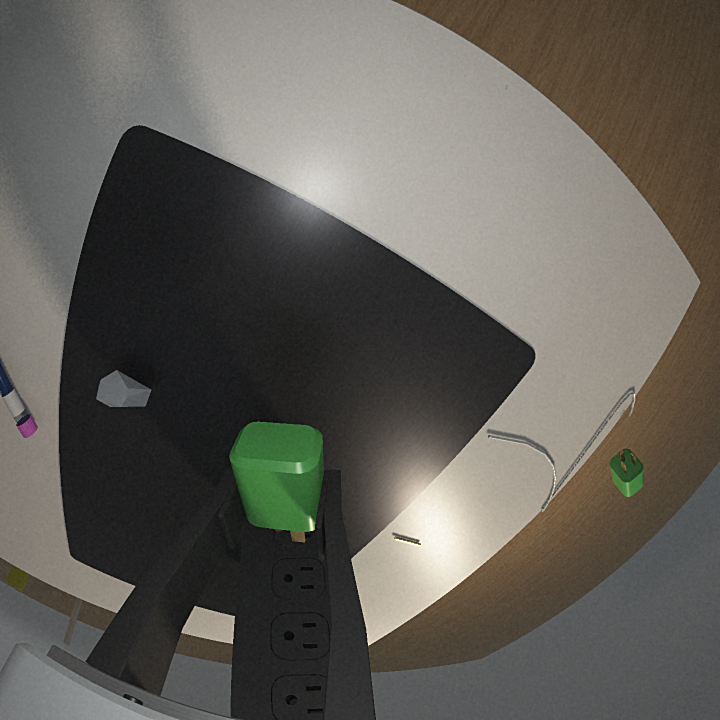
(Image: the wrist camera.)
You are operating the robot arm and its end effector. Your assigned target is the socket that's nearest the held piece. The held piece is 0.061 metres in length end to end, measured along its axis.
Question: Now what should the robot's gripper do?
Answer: Turn the held piece 9° anticlockwise, as seen from its rear end. Move the held piece 1.4 mm to the left and 5.9 mm toward the viewer. Then guide it straight in.

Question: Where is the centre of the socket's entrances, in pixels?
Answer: [298, 578]

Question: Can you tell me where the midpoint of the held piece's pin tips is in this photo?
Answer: [290, 529]

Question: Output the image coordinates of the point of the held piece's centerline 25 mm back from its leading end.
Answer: [285, 499]

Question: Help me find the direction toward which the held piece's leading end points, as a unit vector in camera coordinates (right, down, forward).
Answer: [-0.04, 0.88, 0.47]

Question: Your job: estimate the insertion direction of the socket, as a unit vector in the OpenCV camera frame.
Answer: [-0.04, 0.88, 0.47]

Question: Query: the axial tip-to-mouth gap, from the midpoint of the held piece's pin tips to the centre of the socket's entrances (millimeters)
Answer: 43.9

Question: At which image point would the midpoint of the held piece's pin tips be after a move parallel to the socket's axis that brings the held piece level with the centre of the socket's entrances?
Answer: [298, 569]

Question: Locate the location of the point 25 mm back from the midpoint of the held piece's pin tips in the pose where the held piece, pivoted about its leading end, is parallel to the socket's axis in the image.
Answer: [285, 499]

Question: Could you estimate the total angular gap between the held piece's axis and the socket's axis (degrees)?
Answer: 0
